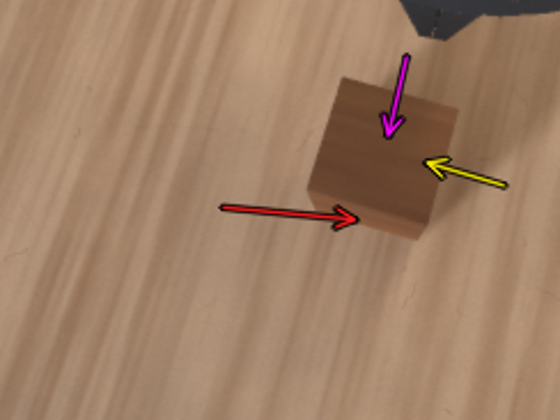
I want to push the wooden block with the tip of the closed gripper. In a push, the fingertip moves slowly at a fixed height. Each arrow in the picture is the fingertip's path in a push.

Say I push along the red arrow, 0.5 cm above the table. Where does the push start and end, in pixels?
From (222, 207) to (354, 219)

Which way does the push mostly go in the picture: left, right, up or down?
right

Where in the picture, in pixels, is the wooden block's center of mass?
(382, 164)

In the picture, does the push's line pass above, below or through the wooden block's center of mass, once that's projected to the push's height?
Below it

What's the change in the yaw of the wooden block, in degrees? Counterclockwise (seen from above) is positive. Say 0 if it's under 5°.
38
